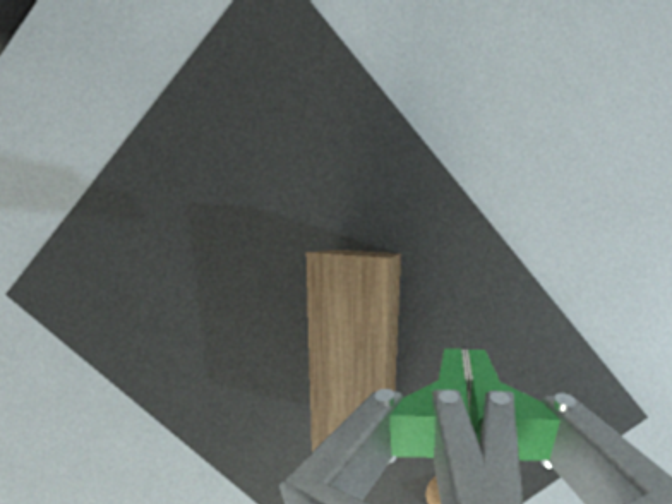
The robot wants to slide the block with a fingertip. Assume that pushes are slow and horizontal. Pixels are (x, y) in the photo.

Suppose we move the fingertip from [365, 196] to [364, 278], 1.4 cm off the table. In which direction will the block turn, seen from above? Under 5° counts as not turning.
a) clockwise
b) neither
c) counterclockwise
b

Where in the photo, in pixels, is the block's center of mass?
[358, 350]
